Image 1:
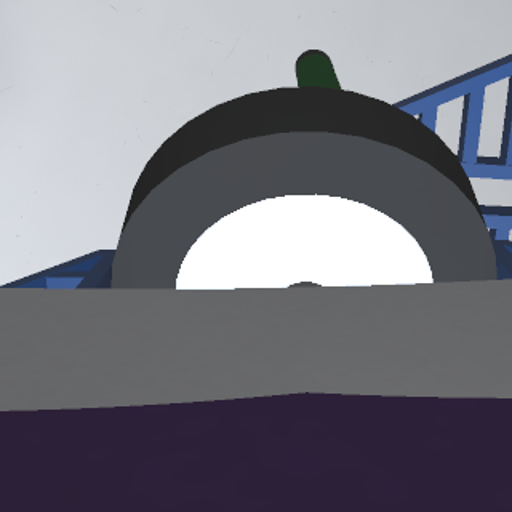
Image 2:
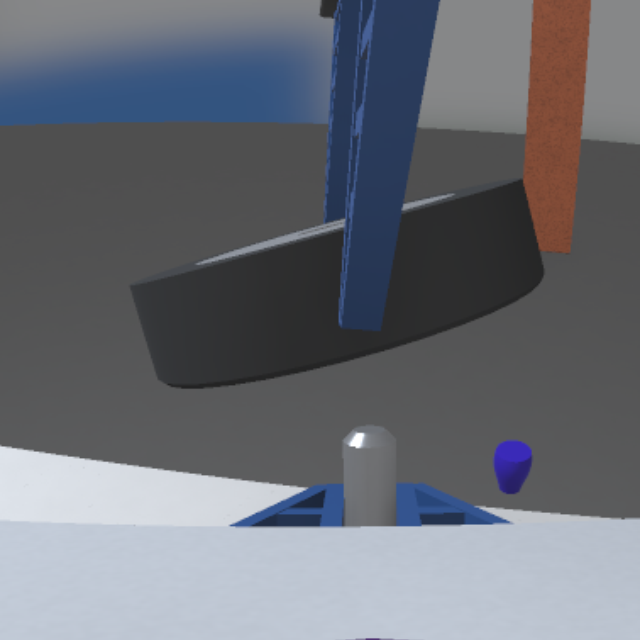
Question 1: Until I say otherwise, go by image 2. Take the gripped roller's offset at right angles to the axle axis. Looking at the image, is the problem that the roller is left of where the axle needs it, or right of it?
It's left of it.
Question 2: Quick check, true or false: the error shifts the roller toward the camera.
False
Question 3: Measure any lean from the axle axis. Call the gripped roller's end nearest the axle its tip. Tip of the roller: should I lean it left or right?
Left.
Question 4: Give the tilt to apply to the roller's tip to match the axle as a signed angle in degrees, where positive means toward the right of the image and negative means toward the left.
-14°
